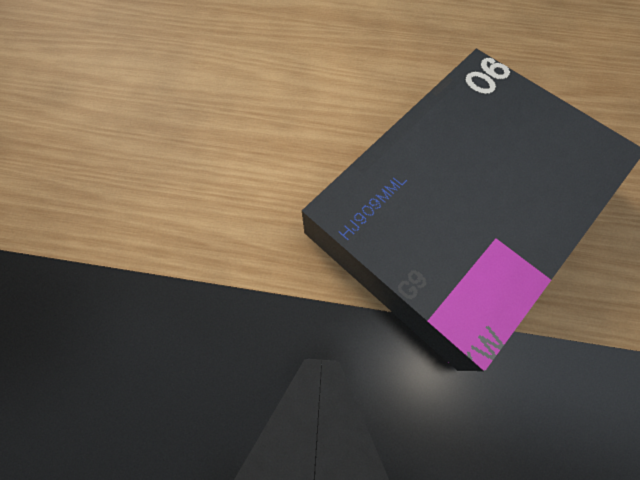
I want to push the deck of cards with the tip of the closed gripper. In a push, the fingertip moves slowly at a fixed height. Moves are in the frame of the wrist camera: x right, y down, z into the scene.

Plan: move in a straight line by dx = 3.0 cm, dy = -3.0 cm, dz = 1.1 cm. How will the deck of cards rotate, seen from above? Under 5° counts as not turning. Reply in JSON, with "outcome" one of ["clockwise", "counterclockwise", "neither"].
{"outcome": "neither"}
